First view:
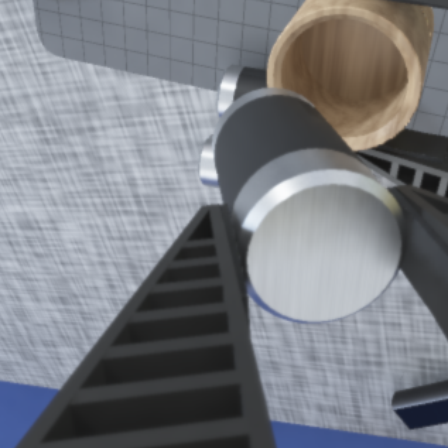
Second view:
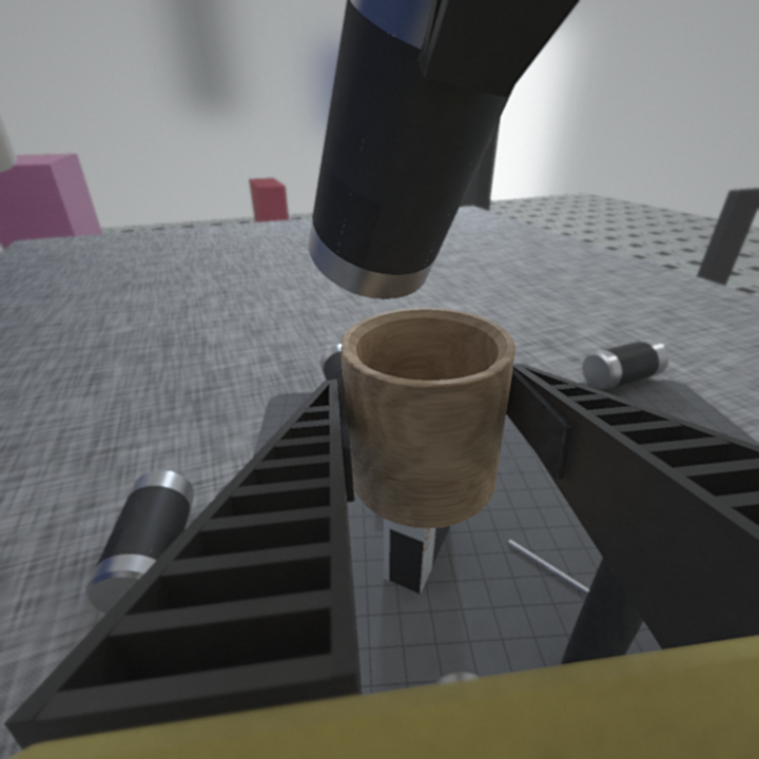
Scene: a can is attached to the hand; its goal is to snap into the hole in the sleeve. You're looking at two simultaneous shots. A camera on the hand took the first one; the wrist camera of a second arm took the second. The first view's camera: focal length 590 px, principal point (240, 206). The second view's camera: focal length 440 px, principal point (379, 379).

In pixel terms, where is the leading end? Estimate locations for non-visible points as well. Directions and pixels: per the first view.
(268, 142)
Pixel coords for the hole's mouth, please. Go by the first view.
(341, 84)
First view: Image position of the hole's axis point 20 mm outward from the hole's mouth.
(327, 115)
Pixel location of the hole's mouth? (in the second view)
(426, 339)
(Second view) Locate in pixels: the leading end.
(368, 259)
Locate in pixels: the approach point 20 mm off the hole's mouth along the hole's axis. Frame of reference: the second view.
(428, 266)
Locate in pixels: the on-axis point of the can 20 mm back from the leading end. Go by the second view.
(387, 195)
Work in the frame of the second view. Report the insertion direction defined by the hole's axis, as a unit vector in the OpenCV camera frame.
[0.03, 0.85, 0.52]
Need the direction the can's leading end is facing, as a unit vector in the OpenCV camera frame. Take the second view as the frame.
[-0.26, 0.56, 0.79]
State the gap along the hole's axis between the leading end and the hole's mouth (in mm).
17.8 mm
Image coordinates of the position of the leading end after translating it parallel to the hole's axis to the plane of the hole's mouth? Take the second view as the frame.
(370, 318)
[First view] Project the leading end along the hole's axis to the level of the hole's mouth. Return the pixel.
(284, 115)
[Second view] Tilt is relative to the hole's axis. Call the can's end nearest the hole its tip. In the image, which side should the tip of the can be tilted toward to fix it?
Right
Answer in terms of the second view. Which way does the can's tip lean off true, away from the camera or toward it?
Away
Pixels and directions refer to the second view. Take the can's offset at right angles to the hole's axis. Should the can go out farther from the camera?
No
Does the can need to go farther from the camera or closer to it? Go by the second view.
Closer to the camera, by 14.6 mm.
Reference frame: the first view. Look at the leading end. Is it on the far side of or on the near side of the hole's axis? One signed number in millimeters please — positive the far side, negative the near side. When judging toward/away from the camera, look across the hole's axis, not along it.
+18.2
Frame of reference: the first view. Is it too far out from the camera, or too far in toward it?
Too far out from the camera, 18.2 mm.
